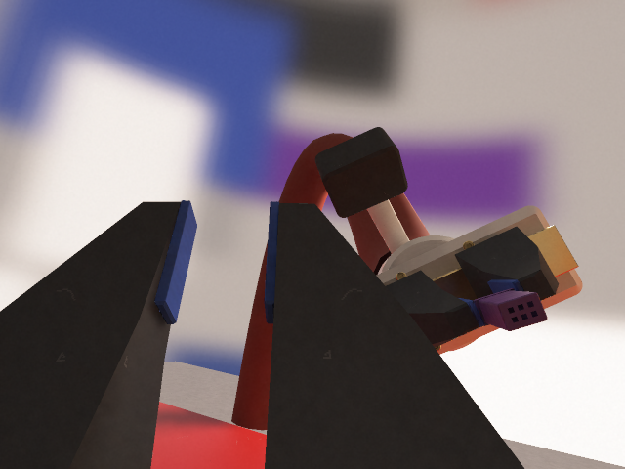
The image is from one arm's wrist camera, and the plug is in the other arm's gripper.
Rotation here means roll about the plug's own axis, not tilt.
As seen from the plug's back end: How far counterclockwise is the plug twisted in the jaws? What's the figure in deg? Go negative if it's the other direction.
+7
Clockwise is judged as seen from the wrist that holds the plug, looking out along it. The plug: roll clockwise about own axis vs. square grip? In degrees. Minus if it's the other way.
-7
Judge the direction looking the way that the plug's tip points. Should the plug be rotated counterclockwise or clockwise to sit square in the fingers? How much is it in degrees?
7 deg clockwise
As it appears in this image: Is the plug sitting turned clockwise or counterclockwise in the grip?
Clockwise
